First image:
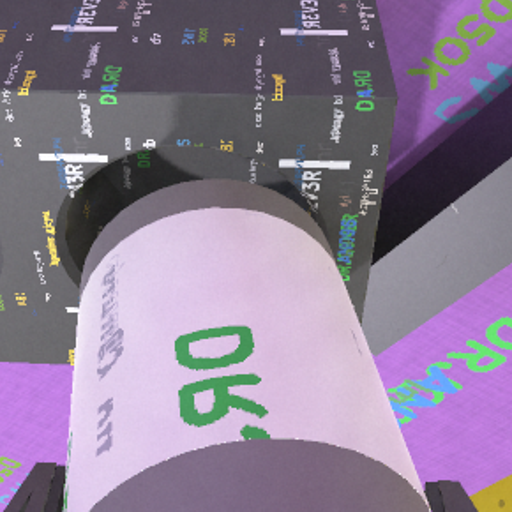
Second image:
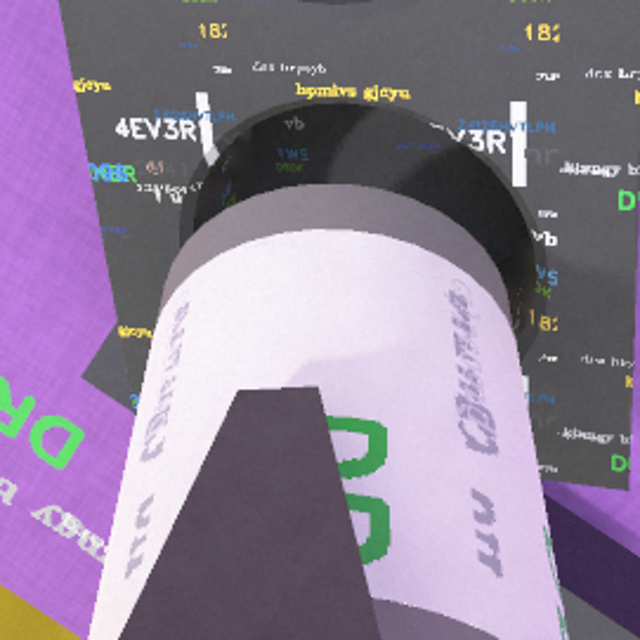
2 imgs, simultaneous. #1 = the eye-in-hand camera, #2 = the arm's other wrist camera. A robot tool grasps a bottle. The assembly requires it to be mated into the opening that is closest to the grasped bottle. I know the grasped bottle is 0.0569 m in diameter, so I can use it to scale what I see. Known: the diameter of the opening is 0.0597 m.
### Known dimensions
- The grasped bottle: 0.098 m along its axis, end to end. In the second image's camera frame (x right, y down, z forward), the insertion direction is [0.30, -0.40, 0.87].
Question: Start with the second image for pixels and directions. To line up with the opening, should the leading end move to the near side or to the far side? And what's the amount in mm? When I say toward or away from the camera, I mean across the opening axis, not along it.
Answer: near side, 4.8 mm
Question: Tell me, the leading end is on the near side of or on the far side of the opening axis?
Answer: far side
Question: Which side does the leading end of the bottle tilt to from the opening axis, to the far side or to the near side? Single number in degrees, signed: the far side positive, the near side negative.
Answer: -3.6
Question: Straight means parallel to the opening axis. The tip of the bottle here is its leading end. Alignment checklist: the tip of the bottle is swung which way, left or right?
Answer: left
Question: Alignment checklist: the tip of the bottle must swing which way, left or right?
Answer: right
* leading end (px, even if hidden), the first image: (208, 282)
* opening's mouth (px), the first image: (191, 249)
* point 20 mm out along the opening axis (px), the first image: (184, 320)
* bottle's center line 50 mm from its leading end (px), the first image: (235, 470)
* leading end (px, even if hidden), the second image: (333, 313)
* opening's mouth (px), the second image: (354, 266)
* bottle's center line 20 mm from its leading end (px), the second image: (331, 407)
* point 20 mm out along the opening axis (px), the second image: (327, 338)
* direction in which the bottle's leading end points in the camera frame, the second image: [0.09, -0.52, 0.85]
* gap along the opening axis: 7.6 mm
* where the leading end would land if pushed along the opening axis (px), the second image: (343, 287)
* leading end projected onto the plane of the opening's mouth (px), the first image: (209, 256)
